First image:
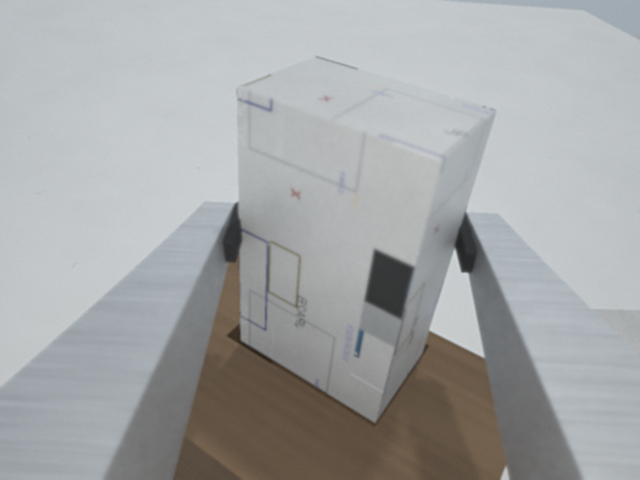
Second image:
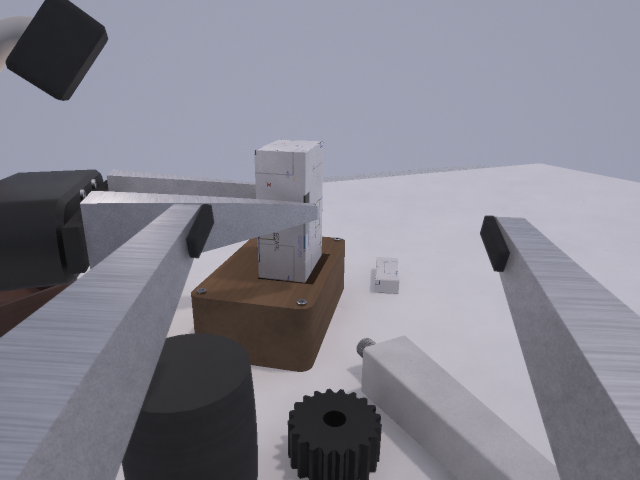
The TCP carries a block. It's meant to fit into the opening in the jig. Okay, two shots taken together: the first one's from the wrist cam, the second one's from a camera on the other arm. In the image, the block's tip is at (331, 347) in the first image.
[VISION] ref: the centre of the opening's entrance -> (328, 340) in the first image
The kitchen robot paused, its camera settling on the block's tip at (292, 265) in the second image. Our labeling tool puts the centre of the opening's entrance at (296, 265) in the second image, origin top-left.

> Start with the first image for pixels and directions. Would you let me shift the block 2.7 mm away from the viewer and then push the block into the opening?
Yes. It's already straight, so go ahead.
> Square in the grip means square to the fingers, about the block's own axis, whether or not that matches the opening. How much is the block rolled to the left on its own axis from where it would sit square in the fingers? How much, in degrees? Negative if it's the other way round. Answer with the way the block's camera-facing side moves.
31
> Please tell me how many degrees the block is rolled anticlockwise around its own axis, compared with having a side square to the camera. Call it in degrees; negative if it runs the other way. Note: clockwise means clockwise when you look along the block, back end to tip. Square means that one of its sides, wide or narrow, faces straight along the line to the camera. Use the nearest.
-27
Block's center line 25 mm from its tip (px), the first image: (342, 276)
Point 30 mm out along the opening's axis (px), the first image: (339, 254)
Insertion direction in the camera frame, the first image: [-0.07, 0.79, 0.60]
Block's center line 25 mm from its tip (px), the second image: (291, 224)
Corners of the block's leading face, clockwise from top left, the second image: (281, 251), (321, 255), (305, 282), (258, 277)
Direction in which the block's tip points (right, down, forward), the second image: [-0.01, 0.94, 0.34]
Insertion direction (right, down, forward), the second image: [-0.01, 0.94, 0.33]
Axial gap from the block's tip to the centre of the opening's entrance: 0.6 mm
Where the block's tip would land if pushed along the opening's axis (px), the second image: (292, 266)
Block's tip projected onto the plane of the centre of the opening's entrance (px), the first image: (331, 348)
